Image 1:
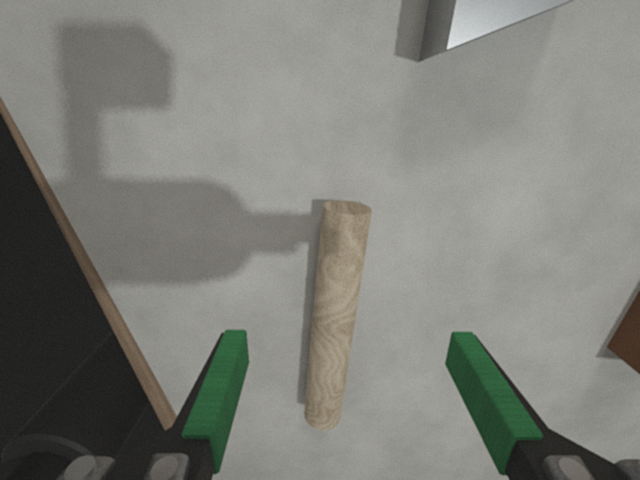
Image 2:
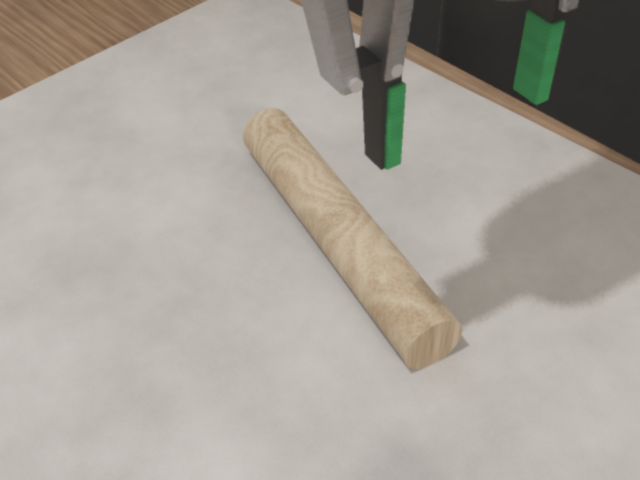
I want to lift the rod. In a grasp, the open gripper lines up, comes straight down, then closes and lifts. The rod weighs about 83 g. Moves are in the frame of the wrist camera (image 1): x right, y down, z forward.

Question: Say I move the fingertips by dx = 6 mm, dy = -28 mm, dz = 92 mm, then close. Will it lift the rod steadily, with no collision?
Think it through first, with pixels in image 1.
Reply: Open fingertips: (292, 248) and (395, 249)
Their height above the table: 36 mm
Way in: clear.
Between the pads: nothing. They close 5 mm short of it.
Answer: No

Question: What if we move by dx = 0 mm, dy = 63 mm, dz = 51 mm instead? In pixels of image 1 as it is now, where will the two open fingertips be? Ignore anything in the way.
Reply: (272, 445) and (404, 446)

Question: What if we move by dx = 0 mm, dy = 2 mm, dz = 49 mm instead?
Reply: (271, 315) and (405, 316)

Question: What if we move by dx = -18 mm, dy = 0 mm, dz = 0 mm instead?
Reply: (189, 345) and (388, 346)

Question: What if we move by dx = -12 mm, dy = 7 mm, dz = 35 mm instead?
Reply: (239, 334) and (386, 335)

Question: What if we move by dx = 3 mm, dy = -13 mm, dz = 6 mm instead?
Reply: (261, 300) and (449, 302)

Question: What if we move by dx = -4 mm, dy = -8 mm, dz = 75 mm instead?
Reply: (271, 286) and (385, 287)

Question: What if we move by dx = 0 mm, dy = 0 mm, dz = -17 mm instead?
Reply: (233, 369) and (474, 370)

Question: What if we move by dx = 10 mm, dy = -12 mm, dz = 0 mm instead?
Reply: (282, 306) and (480, 308)
